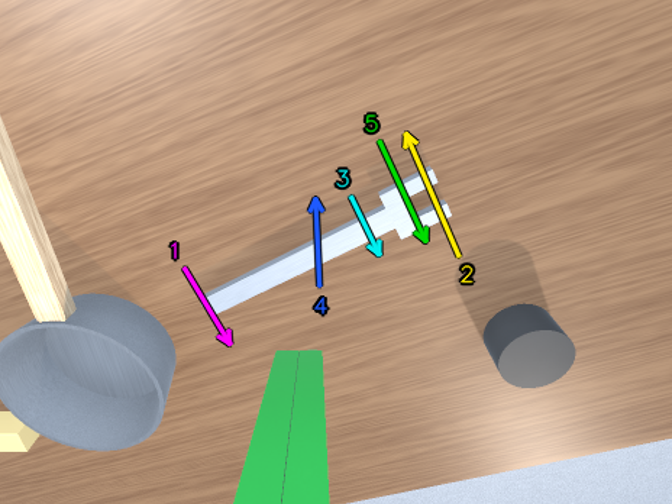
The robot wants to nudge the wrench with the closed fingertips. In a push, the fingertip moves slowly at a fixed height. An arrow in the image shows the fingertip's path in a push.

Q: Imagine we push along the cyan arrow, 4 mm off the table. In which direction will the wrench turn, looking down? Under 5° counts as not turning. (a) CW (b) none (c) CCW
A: a
